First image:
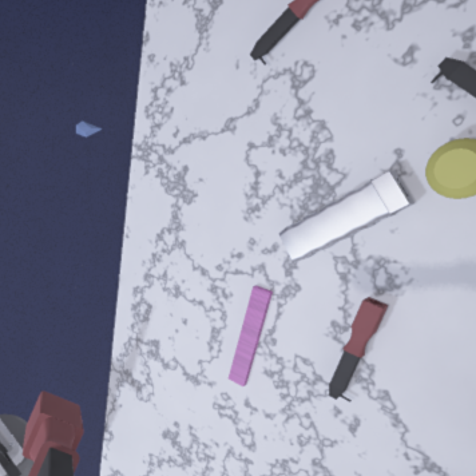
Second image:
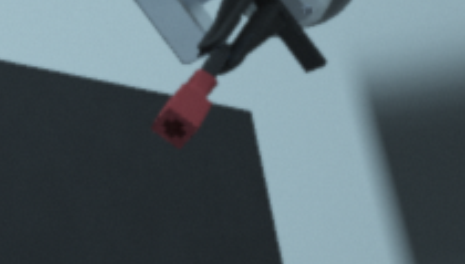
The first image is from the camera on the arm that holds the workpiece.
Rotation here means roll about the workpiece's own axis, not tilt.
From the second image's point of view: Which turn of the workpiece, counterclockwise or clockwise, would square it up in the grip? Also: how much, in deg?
22° clockwise
